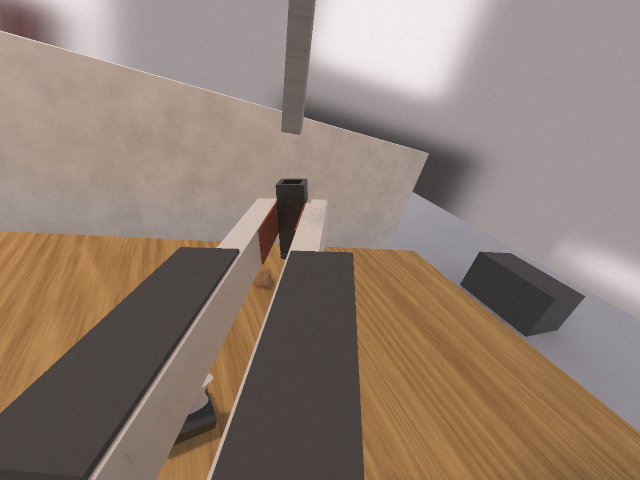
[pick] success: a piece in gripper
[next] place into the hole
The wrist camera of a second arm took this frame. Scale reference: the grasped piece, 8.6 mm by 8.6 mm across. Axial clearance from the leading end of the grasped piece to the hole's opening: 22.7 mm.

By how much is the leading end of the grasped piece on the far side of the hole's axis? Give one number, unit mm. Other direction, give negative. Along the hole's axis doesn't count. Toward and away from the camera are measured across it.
4.9
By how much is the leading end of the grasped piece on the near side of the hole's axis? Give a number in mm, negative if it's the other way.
-4.9
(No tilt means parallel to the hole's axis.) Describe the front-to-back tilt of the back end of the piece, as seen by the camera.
Leaning toward the camera
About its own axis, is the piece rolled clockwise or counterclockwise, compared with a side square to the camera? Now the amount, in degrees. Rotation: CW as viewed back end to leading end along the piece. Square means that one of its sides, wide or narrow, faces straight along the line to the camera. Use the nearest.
clockwise, 7°
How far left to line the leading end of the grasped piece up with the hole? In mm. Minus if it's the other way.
1.0
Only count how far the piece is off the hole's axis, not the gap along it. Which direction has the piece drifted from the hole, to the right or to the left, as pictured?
It has drifted to the right.
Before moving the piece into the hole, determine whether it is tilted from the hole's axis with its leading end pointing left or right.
left
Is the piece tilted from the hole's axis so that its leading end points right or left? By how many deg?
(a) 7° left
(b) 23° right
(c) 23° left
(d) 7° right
a
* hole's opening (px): (292, 181)
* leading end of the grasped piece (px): (291, 130)
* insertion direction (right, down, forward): [0.00, 0.91, 0.42]
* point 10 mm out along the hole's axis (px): (291, 160)
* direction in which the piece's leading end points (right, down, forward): [-0.14, 0.76, 0.63]
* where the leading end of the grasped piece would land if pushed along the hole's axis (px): (293, 179)
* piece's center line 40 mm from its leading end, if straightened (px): (287, 26)
